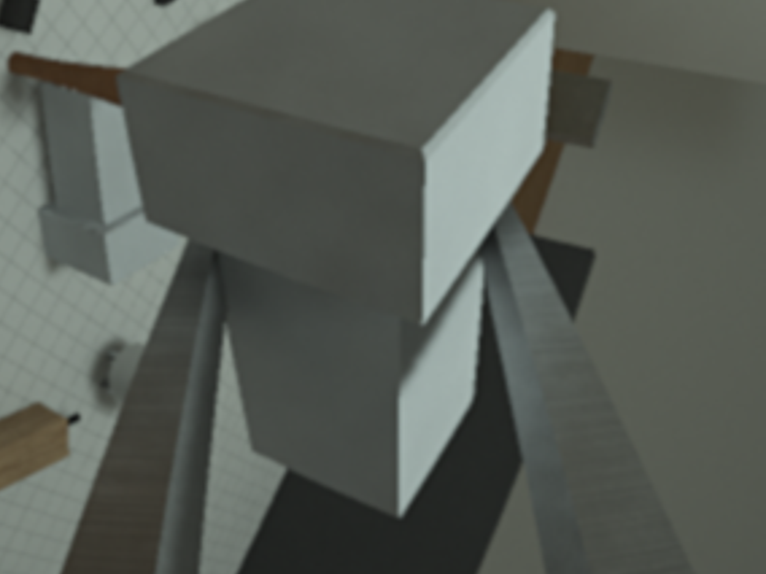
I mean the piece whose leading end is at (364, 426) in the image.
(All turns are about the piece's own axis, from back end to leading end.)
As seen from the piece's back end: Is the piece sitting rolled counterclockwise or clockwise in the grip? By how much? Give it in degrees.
clockwise, 31°

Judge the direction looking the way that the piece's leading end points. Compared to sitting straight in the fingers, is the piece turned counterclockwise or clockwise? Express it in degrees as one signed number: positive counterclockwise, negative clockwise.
-31

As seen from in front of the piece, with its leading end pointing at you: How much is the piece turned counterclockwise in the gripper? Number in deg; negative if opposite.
31

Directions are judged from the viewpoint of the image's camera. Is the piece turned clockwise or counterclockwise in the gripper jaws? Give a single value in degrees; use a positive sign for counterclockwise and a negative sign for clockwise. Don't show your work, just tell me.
-31

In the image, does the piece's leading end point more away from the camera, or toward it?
away
